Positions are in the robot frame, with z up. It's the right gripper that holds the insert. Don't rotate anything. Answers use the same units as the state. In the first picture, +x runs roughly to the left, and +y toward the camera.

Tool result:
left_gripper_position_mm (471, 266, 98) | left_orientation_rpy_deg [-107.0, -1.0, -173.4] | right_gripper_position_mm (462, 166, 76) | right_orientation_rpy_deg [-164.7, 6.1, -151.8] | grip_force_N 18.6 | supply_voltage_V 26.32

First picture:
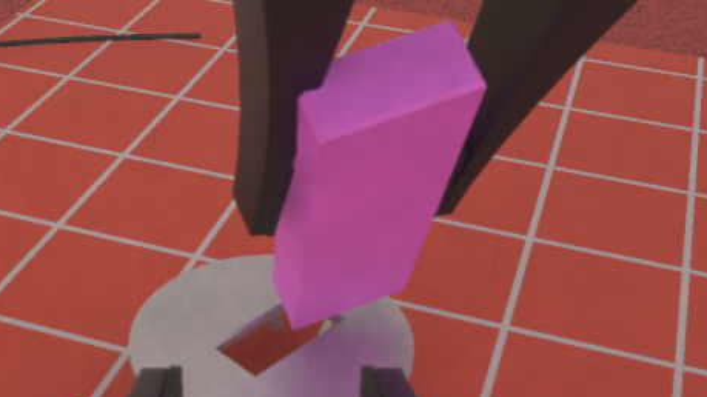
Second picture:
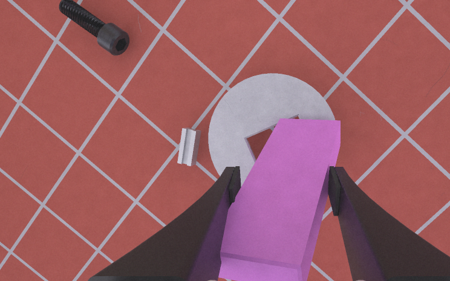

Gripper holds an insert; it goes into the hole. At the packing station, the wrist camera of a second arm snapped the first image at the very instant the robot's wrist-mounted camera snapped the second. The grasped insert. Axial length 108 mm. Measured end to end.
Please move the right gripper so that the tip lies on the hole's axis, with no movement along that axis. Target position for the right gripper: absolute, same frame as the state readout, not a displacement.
(479, 182, 76)
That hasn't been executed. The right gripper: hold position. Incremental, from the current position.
(0, 0, 0)
